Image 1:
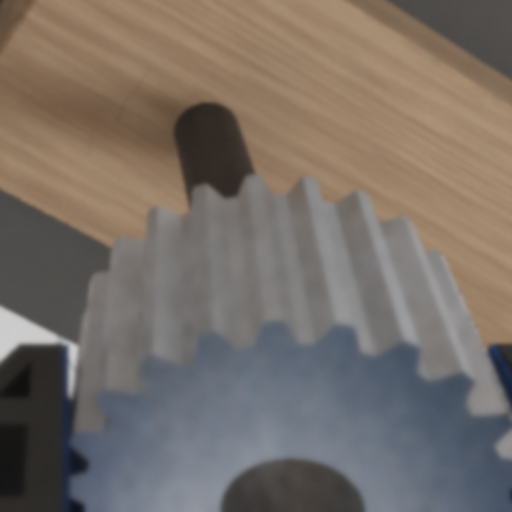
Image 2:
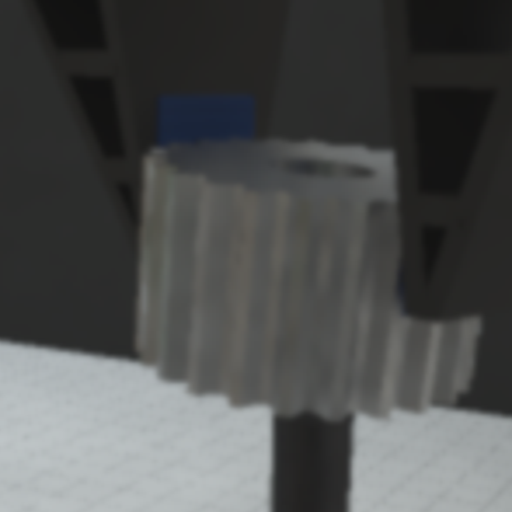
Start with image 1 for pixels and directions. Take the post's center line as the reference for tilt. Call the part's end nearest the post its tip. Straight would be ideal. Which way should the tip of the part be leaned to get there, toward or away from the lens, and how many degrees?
Toward the lens, 2.5°

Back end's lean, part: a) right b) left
b

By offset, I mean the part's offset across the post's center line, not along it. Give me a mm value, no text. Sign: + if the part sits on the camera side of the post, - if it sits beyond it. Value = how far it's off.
2.1

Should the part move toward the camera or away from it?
away
